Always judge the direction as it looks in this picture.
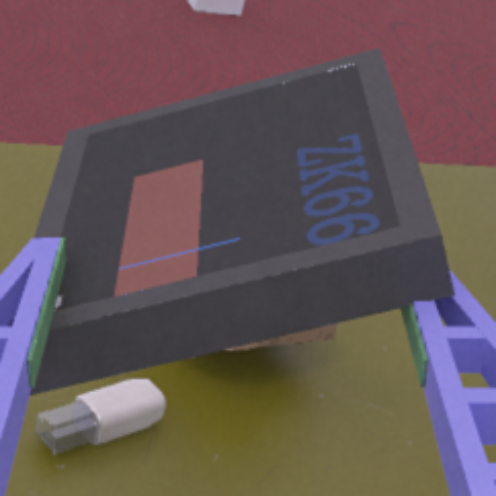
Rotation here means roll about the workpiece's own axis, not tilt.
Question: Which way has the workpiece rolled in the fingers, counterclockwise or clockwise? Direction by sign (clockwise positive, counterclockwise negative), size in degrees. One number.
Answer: -16
